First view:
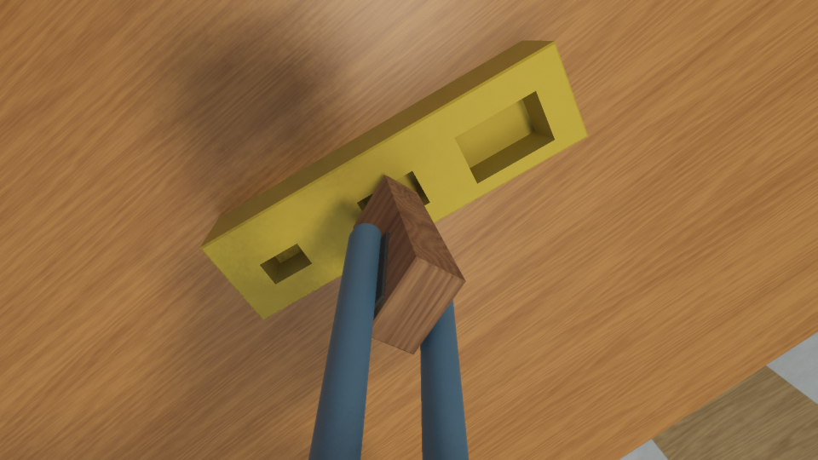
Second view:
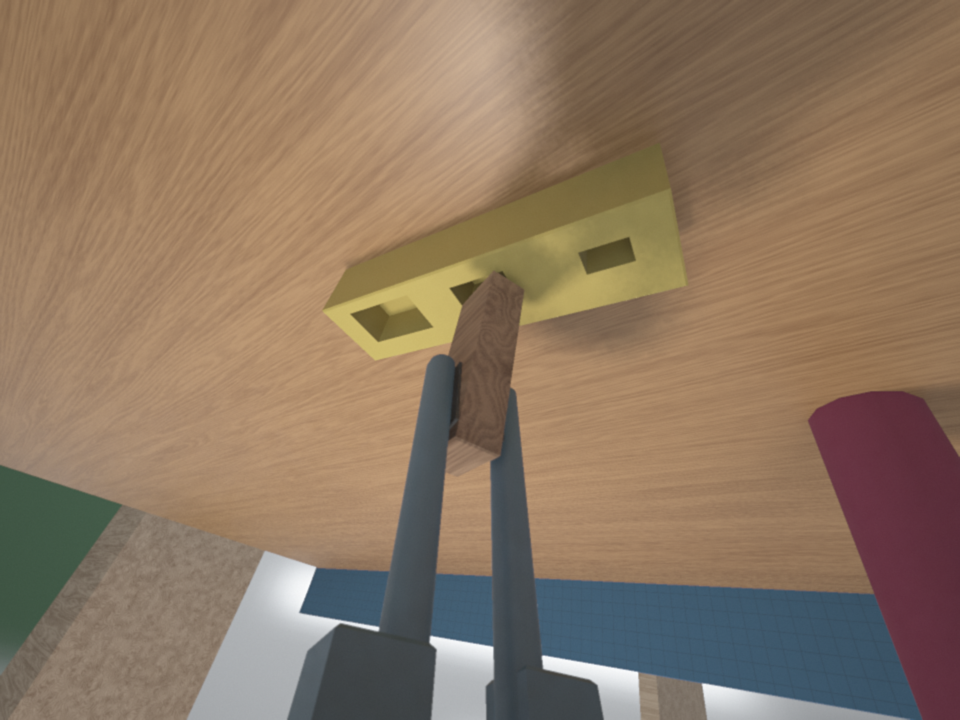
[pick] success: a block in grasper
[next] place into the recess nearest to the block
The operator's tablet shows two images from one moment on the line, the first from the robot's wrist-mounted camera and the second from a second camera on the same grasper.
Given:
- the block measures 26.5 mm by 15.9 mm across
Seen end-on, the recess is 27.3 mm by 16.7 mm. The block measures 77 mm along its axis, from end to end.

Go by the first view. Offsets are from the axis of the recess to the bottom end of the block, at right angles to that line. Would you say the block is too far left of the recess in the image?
Yes
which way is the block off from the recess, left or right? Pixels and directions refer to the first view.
left
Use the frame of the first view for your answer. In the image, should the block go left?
No
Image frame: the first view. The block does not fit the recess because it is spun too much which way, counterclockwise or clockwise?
counterclockwise
